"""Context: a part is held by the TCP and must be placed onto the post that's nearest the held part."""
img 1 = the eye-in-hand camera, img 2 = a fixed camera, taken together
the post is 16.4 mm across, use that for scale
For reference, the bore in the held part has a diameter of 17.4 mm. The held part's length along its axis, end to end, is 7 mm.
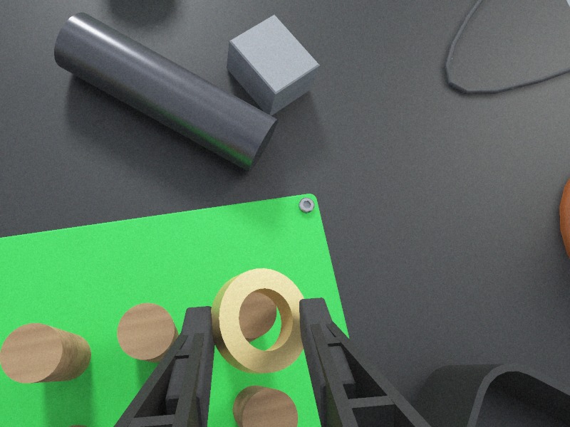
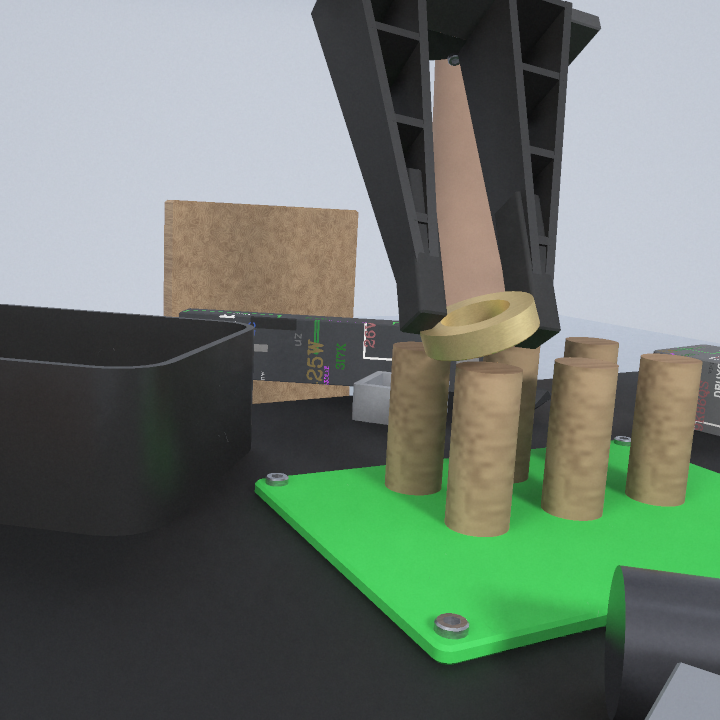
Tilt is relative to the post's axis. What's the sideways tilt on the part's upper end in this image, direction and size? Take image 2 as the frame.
Left, 19°

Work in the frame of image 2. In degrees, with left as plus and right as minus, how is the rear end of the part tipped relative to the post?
+19°

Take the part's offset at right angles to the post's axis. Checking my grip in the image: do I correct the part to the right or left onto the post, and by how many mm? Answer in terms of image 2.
Right, 2.4 mm

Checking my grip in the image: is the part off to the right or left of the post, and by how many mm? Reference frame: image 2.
Left, 2.4 mm

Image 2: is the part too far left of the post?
yes

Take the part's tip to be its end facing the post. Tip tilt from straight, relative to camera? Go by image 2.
11° away from the camera.

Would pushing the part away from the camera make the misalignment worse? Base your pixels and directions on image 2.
Yes

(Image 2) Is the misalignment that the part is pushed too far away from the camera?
Yes

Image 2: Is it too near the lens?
No
